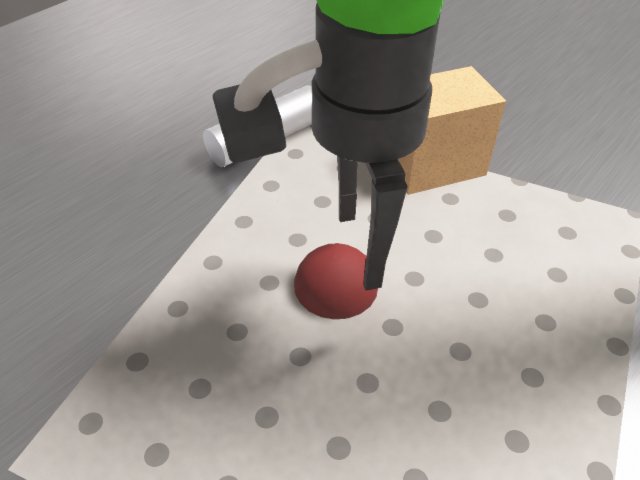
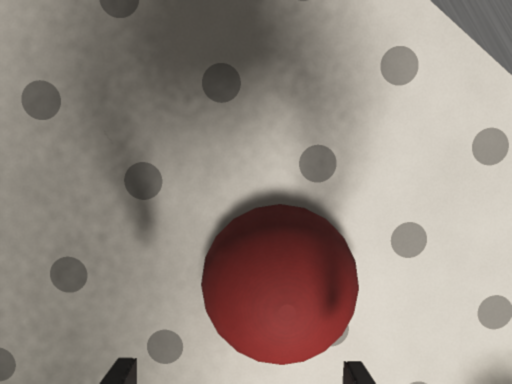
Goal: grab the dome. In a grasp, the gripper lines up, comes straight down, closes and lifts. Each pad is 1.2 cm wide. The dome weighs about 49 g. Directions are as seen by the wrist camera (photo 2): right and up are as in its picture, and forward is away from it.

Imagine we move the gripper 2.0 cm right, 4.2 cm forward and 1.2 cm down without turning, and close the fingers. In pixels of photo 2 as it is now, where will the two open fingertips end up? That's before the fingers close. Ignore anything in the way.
(217, 356) and (368, 358)

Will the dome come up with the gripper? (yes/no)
no
